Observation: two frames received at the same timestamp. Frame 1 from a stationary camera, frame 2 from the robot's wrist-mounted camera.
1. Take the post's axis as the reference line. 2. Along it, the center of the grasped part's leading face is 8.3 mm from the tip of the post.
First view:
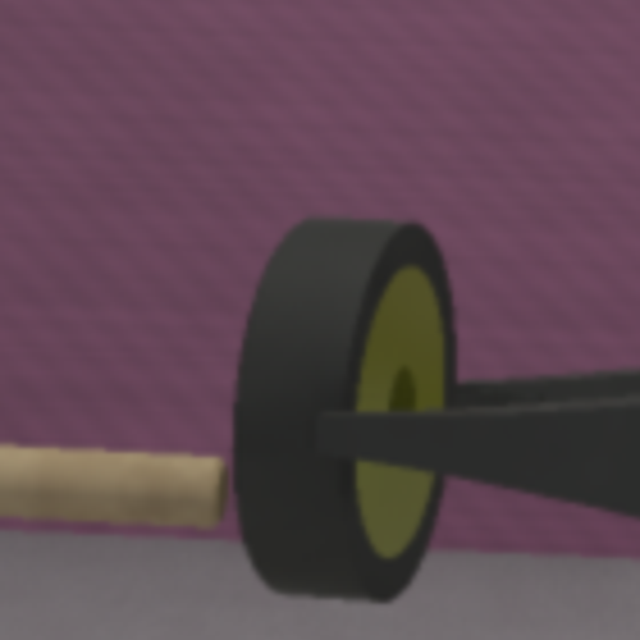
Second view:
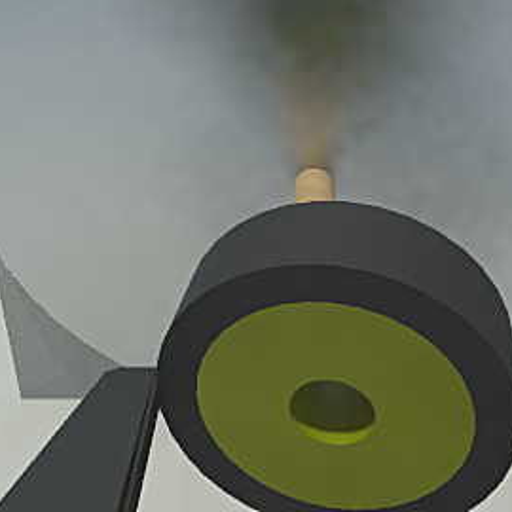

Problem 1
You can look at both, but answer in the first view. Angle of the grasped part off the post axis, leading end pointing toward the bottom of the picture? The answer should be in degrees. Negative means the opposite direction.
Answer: -1
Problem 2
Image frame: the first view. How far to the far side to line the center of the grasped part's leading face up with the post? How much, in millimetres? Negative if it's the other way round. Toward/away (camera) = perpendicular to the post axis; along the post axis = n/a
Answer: -3
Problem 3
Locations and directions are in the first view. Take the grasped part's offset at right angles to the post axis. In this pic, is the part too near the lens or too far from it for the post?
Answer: Too far
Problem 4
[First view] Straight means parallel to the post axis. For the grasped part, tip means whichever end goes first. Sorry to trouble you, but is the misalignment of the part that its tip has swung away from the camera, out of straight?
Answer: Yes
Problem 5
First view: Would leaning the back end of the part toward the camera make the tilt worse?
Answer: Yes
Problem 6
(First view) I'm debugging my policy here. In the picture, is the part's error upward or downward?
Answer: Upward
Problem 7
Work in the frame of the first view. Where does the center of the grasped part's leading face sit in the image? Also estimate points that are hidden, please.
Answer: (296, 404)
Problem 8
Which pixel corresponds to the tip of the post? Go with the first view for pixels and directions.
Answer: (222, 492)
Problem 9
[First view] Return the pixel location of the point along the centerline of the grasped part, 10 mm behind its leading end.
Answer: (369, 409)
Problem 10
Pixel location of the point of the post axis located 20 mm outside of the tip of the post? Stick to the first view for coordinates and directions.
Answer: (375, 500)
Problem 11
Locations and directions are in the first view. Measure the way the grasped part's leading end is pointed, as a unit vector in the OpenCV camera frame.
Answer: [-0.98, -0.04, 0.20]
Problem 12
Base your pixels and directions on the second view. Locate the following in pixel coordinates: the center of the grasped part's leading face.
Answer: (345, 335)
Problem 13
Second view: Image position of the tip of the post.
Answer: (315, 352)
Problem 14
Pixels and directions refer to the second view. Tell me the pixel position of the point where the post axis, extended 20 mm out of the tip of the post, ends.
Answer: (316, 456)
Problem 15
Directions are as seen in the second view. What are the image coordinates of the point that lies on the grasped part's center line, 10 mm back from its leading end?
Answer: (336, 386)
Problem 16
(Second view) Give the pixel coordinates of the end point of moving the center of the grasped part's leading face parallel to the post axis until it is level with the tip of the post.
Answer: (342, 297)
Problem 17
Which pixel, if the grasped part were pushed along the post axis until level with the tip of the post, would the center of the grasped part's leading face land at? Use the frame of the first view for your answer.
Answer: (234, 400)
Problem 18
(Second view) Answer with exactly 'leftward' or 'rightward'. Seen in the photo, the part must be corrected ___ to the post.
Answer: leftward
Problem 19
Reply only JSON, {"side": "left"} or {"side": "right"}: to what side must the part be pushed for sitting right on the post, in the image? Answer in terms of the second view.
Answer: {"side": "left"}
